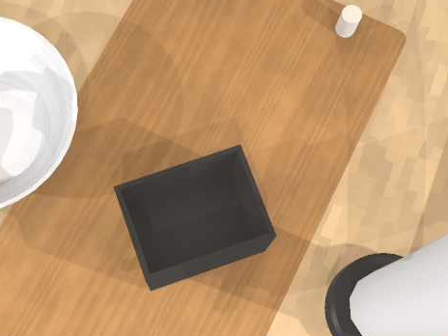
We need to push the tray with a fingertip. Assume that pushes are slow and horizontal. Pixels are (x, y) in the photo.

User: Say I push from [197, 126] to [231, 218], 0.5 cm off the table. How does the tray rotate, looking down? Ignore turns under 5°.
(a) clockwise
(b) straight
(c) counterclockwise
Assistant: a
